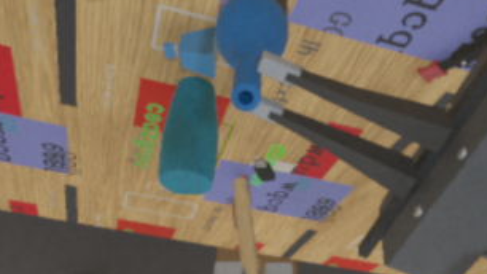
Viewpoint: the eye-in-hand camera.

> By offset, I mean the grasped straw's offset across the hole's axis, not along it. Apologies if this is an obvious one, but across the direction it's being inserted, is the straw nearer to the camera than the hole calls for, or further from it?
nearer

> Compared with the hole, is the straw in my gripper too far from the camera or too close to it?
It's too close to the camera.

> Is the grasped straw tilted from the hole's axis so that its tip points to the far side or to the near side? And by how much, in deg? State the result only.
far side, 7.6°

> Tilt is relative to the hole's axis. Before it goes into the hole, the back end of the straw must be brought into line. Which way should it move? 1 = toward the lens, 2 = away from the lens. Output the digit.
2

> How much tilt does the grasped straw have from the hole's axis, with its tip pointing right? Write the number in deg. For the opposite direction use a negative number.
-5.5

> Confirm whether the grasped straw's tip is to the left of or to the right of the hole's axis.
right

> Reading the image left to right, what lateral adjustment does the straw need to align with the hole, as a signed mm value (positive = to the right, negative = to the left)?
-1 mm
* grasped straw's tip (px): x=240, y=184
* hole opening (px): x=245, y=97
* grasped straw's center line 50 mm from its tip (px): x=250, y=268
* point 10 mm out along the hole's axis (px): x=244, y=109
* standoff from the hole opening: 67 mm
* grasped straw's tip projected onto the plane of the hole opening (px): x=248, y=93
